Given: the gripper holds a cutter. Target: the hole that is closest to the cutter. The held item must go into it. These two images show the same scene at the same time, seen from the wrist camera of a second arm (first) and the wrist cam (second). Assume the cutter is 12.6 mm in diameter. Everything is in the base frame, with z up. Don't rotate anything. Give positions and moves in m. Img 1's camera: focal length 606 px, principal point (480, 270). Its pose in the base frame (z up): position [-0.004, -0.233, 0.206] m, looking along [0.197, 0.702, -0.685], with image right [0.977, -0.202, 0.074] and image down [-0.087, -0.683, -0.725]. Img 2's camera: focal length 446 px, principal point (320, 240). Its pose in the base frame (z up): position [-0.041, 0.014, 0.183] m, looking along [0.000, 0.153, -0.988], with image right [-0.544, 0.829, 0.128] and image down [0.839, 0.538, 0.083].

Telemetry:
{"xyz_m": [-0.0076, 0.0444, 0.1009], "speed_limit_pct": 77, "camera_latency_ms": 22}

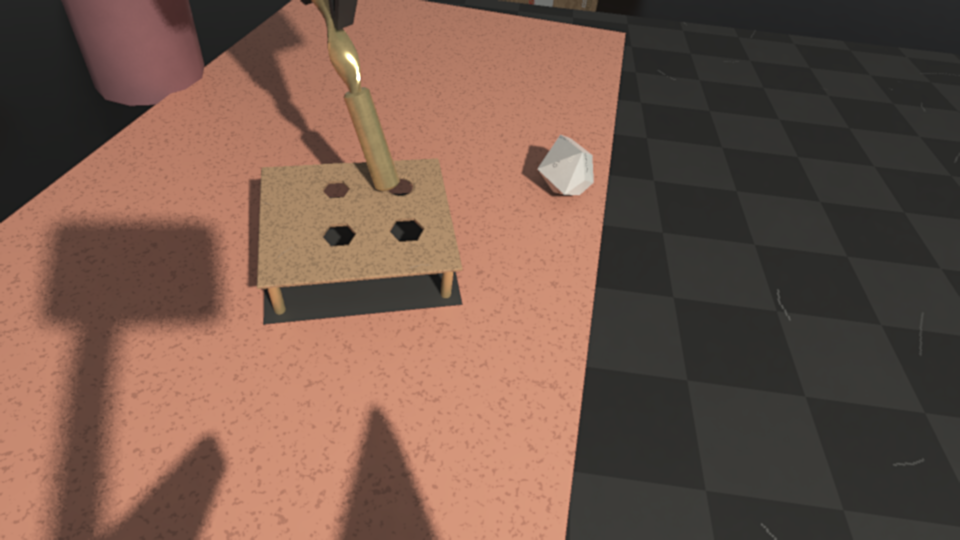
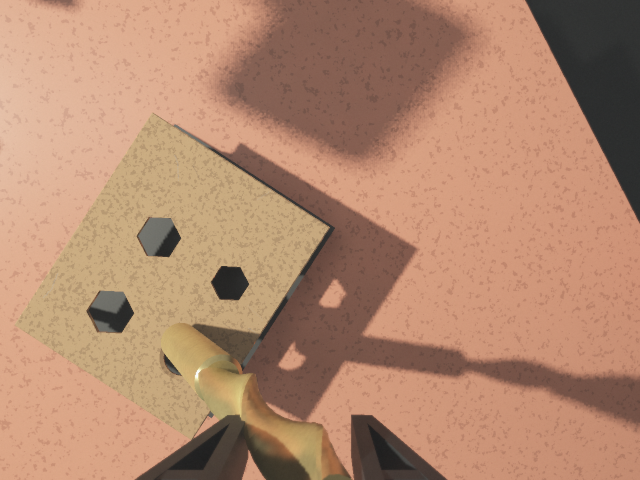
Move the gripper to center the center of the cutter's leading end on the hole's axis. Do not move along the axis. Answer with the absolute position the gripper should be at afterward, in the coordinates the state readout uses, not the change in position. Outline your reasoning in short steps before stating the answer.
Now at [-0.0076, 0.0444, 0.1009]
Move by [0.0061, 0.0036, 0.0006]
x: -0.0076 + 0.0061 = -0.0015
y: 0.0444 + 0.0036 = 0.0480
z: 0.1009 + 0.0006 = 0.1015
=> [-0.0015, 0.0480, 0.1015]
